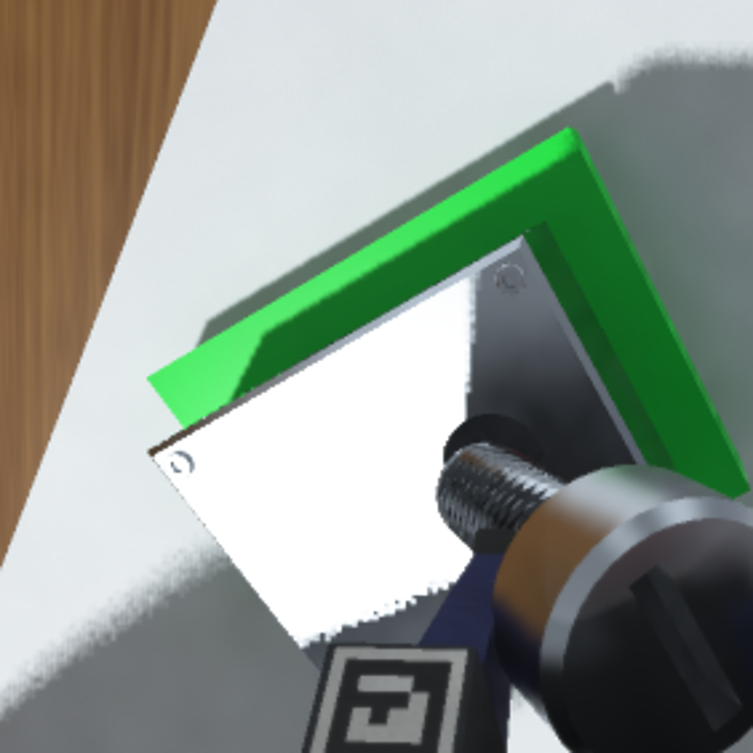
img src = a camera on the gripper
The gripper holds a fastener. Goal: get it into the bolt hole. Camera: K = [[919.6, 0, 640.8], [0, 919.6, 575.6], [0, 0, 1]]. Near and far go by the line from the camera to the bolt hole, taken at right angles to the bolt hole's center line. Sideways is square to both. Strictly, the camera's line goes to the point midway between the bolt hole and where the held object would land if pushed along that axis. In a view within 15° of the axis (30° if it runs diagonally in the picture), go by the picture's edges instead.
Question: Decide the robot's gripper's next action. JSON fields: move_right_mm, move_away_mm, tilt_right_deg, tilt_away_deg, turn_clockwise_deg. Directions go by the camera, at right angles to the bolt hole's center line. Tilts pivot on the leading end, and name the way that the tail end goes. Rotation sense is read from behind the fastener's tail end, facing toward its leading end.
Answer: {"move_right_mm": -0.3, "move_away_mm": -1.2, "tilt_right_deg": -23, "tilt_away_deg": 17, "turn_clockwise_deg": 0}
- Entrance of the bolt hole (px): (494, 465)
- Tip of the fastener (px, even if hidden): (483, 491)
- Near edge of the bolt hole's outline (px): (516, 420)
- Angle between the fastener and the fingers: 44°
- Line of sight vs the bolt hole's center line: 20°
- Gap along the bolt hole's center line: 12.4 mm
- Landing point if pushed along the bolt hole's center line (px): (493, 470)
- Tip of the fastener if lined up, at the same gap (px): (484, 485)
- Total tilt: 28°
